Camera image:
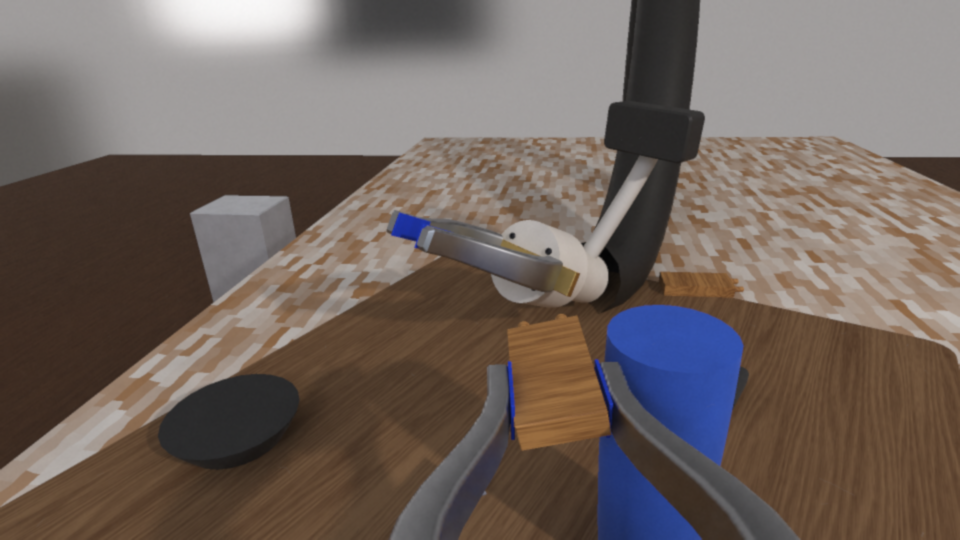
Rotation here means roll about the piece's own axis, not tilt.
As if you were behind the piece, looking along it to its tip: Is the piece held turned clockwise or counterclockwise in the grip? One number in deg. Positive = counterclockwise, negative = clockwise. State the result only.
11.4

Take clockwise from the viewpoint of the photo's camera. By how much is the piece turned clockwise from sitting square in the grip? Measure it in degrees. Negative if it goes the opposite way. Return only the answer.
-11.4

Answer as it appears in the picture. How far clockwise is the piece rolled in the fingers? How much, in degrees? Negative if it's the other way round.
-11.4

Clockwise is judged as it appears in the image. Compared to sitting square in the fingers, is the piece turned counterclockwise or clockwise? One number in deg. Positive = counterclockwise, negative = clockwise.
11.4
